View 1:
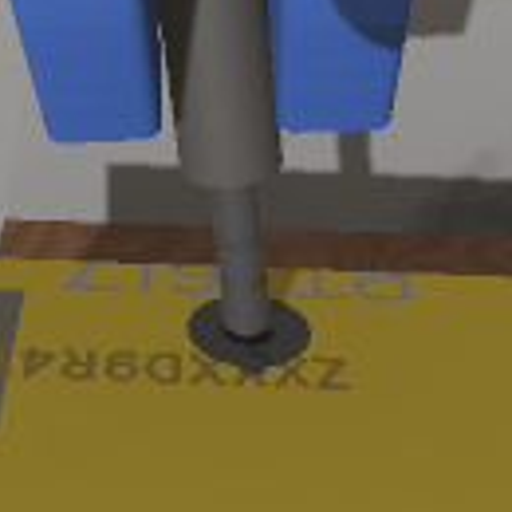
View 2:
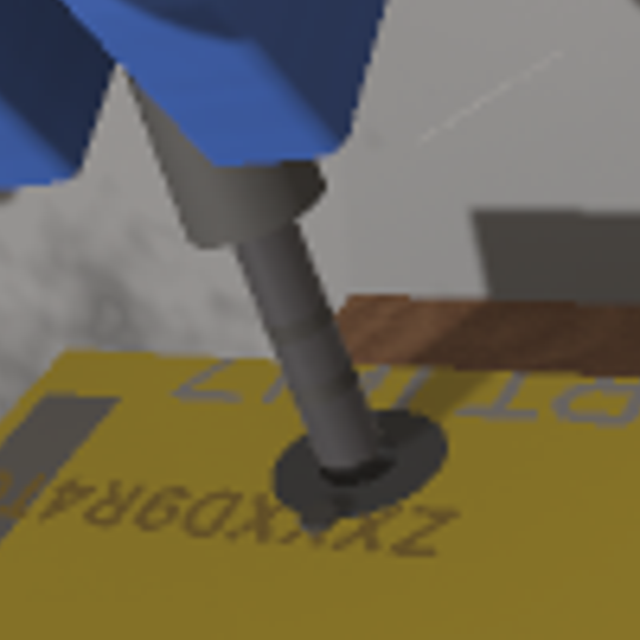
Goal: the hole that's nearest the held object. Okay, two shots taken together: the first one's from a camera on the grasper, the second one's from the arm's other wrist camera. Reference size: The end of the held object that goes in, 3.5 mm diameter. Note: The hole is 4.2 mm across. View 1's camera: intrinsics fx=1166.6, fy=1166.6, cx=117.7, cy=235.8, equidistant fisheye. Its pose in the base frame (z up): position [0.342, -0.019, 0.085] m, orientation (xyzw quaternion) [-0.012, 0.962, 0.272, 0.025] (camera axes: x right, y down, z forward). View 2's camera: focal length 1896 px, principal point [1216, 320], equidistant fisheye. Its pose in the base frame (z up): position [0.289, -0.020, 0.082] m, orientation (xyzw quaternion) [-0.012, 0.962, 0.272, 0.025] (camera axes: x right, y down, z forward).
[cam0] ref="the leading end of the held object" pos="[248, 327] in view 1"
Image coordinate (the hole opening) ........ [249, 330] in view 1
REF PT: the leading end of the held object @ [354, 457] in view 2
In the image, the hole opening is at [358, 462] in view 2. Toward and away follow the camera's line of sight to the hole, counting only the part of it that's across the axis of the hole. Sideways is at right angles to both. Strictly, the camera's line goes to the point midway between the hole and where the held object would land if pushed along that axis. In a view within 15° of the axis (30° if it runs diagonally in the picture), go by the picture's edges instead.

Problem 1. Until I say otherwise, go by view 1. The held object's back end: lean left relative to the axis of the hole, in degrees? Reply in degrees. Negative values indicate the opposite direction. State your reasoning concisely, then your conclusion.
Leading end at [248, 327]
20 mm back along its center line: [222, 85]
If it were straight, that would be at [267, 86]
The difference has a component of 45.4 px left
At about 14.71 px/mm, that's 45.4 / 14.71 = 3.1 mm
Its back end leans asin(3.1 / 20) = 9° that way, so its leading end points right
So: 9
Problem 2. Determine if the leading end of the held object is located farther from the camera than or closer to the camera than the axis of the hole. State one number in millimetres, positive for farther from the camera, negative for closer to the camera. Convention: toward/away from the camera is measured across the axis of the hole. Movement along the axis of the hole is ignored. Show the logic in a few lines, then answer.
View 1: leading end at [248, 327], hole at [249, 330]
View 2: leading end at [354, 457], hole at [358, 462]
Let g be the gap along the axis, d the offset away from view 1's camera, and s the offset to the right in view 1
s ≈ -0.1 mm
In view 1 it looks 0.2 mm out along the axis: 0.81 g + 0.59 d = 0.2
In view 2 it looks -0.1 mm across the axis (right is positive): 0.63 d + 0.78 s = -0.1
Solving: g = 0.3 mm, d = 0.0 mm
So: 0.0
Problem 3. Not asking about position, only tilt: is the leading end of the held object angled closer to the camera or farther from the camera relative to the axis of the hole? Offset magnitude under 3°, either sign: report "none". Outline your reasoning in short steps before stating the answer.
If it were straight, the held object would be seen about 54° from end-on
It's seen about 55° from end-on
Its back end leans 55 - 54 = 1° farther from the camera, so its leading end points closer to the camera
So: none
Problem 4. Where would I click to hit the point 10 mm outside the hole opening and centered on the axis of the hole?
[259, 217]
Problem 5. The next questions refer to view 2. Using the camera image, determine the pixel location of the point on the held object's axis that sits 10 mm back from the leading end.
[284, 285]
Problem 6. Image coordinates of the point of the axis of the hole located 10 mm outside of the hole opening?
[312, 291]
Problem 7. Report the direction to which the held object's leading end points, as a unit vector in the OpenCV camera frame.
[0.14, 0.86, 0.49]
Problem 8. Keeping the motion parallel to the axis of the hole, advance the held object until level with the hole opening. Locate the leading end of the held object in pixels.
[356, 463]
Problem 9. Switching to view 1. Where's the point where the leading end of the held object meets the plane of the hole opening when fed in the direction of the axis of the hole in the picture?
[247, 330]
